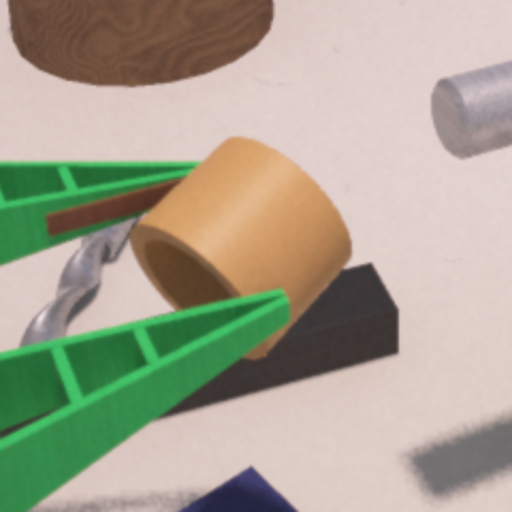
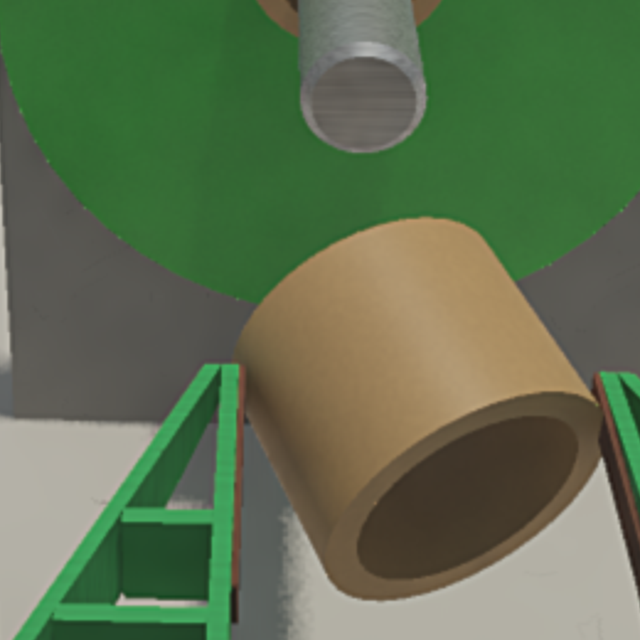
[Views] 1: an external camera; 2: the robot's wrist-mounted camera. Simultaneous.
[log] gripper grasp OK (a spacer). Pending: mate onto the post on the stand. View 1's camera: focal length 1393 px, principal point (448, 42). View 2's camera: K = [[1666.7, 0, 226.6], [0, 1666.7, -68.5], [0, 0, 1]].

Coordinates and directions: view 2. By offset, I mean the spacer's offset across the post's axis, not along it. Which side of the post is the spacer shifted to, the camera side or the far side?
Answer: The far side, 8.1 mm.
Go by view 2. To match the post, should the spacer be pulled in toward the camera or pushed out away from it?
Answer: Pulled in
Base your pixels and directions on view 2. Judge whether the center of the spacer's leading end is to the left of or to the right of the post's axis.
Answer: left
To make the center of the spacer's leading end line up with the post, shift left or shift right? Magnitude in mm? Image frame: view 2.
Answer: right, 2.0 mm
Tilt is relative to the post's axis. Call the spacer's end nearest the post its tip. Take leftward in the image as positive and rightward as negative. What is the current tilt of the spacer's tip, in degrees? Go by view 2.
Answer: 23°
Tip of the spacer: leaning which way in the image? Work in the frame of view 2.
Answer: Left
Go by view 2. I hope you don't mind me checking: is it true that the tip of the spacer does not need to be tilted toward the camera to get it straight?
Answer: Yes
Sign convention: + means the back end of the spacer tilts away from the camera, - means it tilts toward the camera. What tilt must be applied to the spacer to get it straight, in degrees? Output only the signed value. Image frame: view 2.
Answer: -19
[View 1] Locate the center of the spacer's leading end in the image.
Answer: (285, 202)
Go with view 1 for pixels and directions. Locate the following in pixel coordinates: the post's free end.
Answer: (446, 120)
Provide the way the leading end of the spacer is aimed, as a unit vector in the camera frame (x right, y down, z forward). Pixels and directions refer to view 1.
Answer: [0.59, -0.60, 0.54]
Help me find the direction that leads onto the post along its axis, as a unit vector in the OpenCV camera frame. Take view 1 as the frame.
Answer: [0.89, -0.22, 0.40]
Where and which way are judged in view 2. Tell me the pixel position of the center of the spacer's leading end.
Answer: (363, 321)
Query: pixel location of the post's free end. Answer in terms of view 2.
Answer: (363, 103)
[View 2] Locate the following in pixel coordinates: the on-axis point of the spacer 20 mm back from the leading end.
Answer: (464, 491)
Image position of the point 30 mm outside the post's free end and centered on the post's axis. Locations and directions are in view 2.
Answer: (378, 258)
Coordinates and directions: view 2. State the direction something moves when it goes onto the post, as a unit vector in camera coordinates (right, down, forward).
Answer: [0.03, -0.39, 0.92]
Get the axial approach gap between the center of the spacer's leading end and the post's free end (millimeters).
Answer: 28.6 mm
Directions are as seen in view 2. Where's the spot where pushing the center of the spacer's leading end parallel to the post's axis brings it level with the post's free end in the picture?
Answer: (351, 167)
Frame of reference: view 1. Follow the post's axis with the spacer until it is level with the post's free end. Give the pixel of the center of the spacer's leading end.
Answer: (442, 157)
